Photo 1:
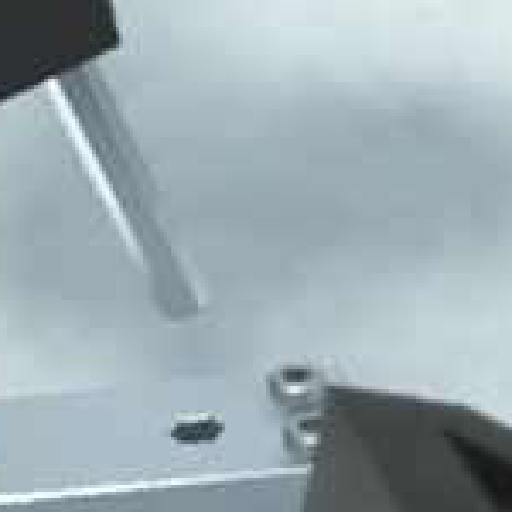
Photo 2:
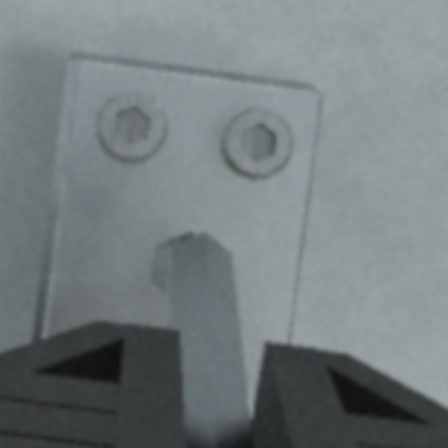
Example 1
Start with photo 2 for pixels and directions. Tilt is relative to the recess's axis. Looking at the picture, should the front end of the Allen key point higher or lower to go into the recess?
lower
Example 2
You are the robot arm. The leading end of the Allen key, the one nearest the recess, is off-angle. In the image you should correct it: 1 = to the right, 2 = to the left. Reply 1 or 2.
2
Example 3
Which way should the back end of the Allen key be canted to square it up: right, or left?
It should be canted right.
